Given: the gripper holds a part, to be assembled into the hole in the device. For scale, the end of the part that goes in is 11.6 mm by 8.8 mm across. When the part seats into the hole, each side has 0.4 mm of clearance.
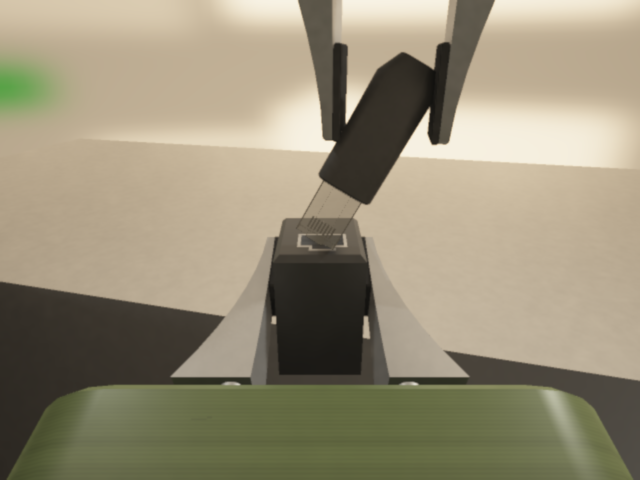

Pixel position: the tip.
(315, 236)
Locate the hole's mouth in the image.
(322, 240)
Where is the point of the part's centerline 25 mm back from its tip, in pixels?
(363, 156)
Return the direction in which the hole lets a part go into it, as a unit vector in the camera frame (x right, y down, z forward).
[0.00, 0.91, 0.41]
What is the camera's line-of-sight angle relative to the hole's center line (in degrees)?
65
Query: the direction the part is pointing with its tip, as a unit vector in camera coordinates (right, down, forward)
[-0.49, 0.83, 0.26]
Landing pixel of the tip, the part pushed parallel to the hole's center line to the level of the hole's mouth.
(315, 247)
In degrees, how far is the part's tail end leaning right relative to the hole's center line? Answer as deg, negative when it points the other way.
30
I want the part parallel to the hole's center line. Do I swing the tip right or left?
right
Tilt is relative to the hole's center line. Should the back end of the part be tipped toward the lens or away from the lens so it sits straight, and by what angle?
Toward the lens, 7°
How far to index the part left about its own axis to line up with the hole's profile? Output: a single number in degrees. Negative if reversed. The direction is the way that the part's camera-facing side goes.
-10
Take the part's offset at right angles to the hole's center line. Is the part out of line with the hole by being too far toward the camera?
Yes
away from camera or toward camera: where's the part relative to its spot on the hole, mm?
toward camera, 4.9 mm
